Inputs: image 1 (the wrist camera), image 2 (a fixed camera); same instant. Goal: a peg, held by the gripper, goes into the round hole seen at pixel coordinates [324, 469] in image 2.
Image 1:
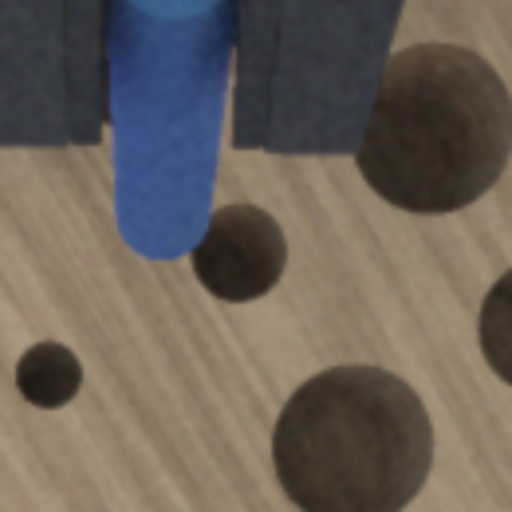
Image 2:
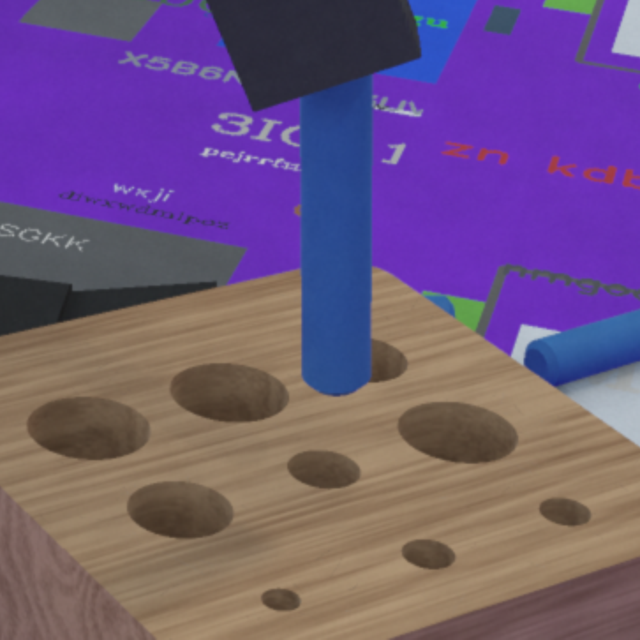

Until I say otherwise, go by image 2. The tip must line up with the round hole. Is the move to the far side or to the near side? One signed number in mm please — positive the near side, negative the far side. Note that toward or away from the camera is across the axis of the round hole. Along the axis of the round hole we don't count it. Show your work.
Tip at [336, 383], round hole at [324, 469]
Gap along the axis ≈ 19.0 mm
Pushed straight in, it lands at [322, 504]
Its miss has a component of 35.4 px to the near side
Scale that way ≈ 3.73 px/mm
Offset = 35.4 / 3.73 = 9.5 mm
So: -9.5

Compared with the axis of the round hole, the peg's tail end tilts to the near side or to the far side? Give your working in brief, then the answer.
If it were straight, the peg would be seen about 61° from end-on
It's seen about 58° from end-on
Its tail end leans 61 - 58 = 3° to the near side, so its tip points to the far side
So: Near side

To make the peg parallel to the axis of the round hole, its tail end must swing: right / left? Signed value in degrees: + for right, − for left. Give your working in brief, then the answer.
Tip at [336, 383]
30 mm back along its center line: [336, 185]
If it were straight, that would be at [360, 180]
The difference has a component of 23.0 px left
At about 7.73 px/mm, that's 23.0 / 7.73 = 3.0 mm
Its tail end leans asin(3.0 / 30) = 6° that way, so its tip points right
So: +6
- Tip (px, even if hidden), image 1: [162, 216]
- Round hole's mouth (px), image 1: [238, 253]
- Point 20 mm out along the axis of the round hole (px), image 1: [259, 223]
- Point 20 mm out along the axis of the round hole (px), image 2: [338, 343]
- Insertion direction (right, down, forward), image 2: [-0.09, 0.92, 0.39]
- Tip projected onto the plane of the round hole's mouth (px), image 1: [151, 245]
